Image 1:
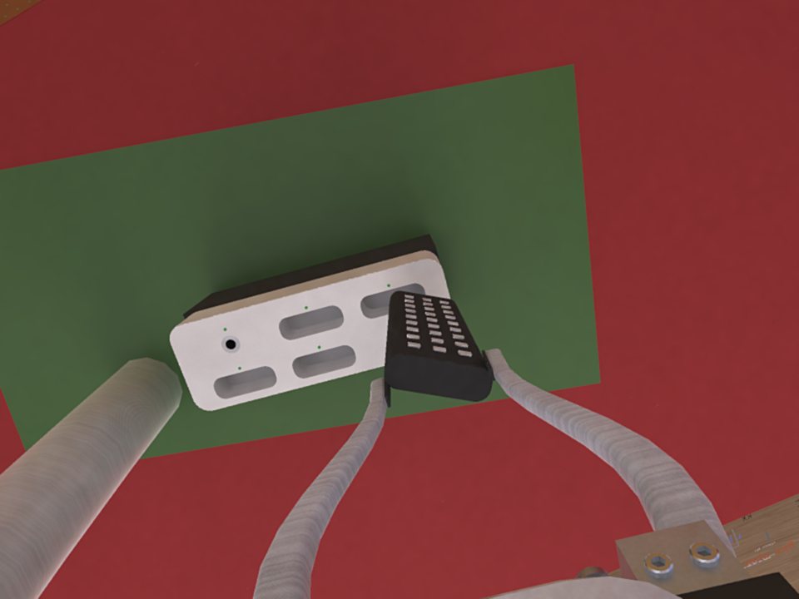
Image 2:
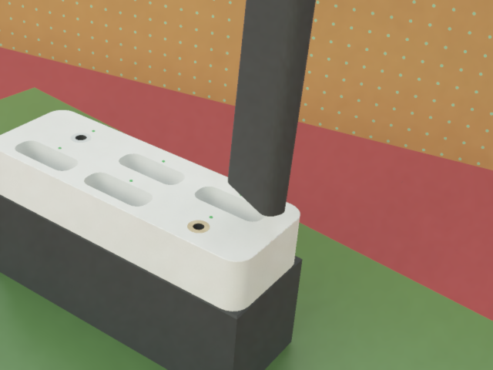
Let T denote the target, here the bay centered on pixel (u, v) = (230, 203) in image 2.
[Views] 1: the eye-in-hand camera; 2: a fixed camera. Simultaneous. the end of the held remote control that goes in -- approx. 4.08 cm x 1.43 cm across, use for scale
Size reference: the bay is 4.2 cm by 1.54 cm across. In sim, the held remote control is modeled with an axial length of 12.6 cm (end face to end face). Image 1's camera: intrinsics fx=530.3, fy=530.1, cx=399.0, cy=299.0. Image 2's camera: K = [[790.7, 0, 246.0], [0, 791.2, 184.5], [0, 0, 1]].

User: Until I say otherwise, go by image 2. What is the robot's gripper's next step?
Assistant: Swing the held remote control's rear end 2.5 degrees toward the viewer, pivoting on its tip. Roll it 24.9 degrees anticlockwise, as seen from its rear end. Shift the held remote control 12.7 mm to the left and 12.9 mm away from the viewer. Then slide it straight in.
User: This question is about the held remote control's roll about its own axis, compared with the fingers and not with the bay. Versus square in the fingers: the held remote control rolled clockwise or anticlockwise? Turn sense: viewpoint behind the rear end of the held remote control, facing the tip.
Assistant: Clockwise
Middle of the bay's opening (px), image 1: [393, 301]
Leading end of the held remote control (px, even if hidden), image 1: [423, 305]
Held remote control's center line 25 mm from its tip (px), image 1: [425, 315]
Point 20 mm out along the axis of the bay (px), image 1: [393, 309]
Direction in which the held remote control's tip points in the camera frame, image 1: [0.00, -0.20, 0.98]
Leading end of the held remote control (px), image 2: [255, 196]
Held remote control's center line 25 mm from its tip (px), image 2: [260, 152]
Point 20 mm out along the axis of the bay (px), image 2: [232, 171]
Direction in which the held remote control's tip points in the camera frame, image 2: [-0.10, 0.86, 0.49]
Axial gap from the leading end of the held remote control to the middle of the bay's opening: 14.1 mm
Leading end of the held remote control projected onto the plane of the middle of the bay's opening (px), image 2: [253, 219]
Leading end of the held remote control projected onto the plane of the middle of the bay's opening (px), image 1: [421, 300]
